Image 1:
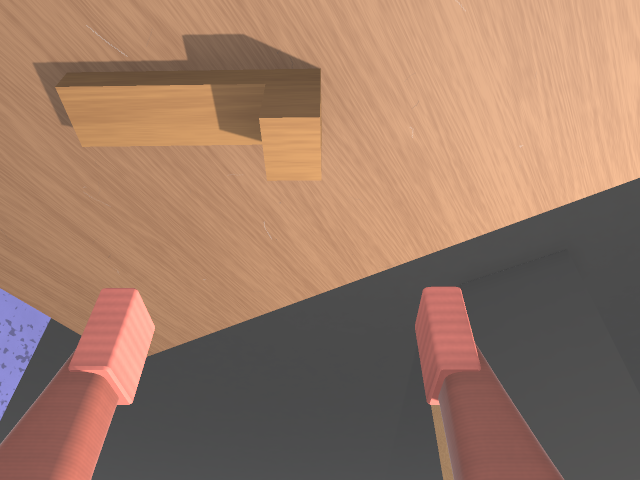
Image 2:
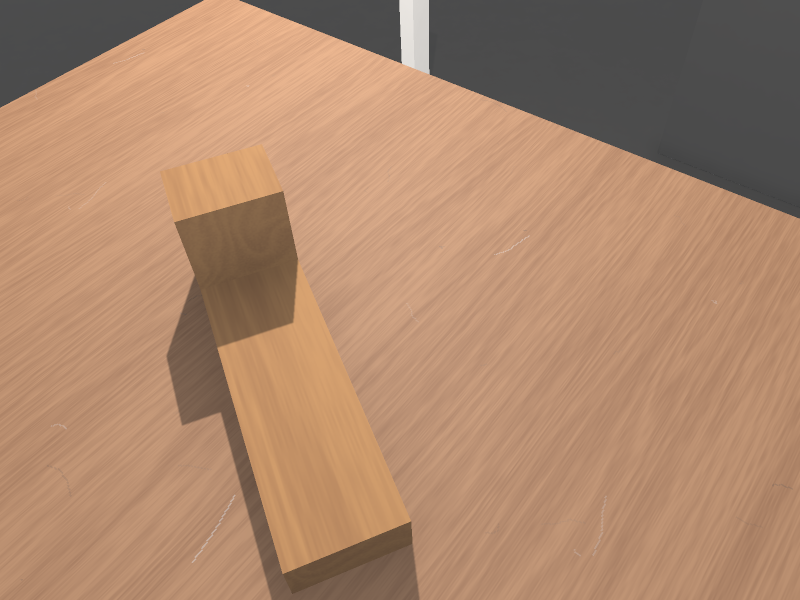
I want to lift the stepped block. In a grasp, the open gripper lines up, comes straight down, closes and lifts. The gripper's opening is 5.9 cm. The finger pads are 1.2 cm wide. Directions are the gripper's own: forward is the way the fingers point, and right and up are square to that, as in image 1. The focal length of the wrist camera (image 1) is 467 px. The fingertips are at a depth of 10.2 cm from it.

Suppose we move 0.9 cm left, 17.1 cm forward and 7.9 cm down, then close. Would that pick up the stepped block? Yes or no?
Yes

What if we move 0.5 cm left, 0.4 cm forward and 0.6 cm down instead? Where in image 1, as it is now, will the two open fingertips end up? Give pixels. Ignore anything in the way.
(137, 309) and (390, 308)

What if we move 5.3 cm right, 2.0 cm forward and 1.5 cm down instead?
(377, 280) and (599, 279)

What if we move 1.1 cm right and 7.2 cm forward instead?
(241, 128) and (422, 126)

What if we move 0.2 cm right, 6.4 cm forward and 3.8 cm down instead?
(227, 230) and (385, 229)
